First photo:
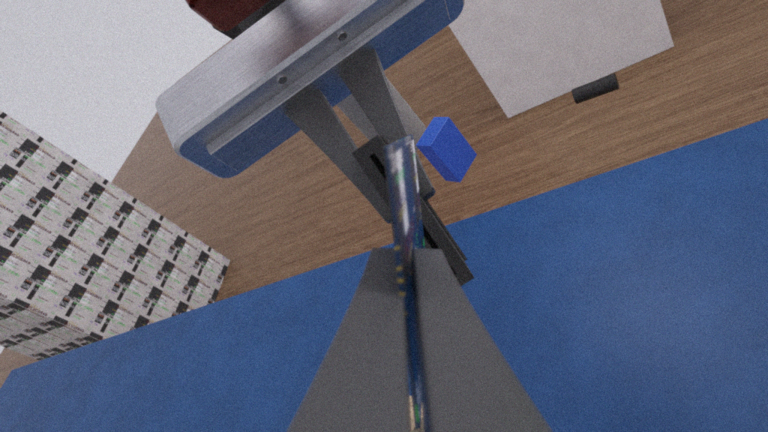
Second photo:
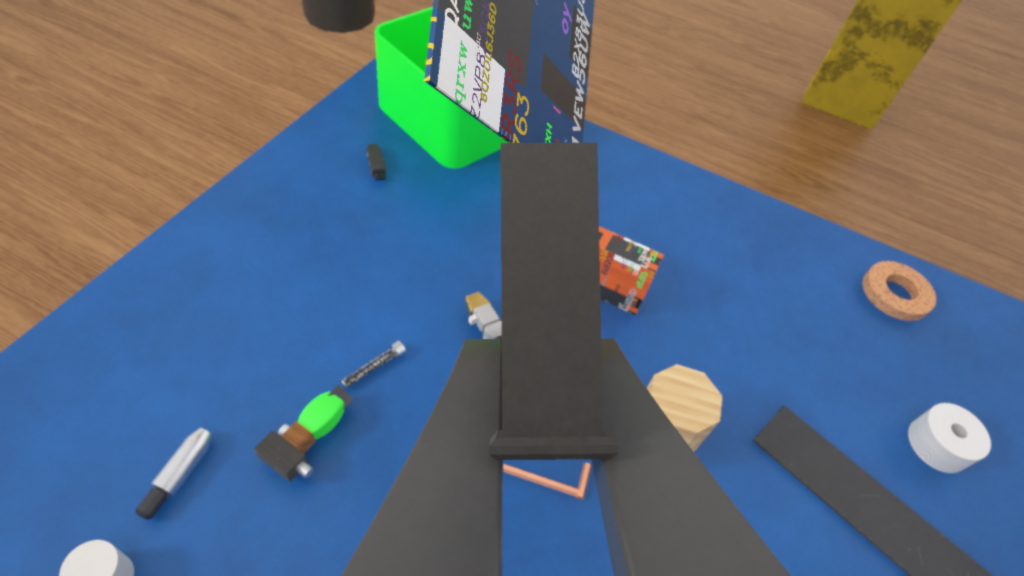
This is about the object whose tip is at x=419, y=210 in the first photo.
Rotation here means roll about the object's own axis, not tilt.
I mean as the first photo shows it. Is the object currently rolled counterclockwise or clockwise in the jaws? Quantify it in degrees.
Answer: counterclockwise, 8°

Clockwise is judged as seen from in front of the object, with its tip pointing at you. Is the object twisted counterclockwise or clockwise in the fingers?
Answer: clockwise

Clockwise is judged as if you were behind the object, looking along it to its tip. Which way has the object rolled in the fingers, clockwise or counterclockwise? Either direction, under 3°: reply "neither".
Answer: counterclockwise

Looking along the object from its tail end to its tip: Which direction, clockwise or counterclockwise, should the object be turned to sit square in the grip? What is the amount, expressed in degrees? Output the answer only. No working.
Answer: clockwise, 8°
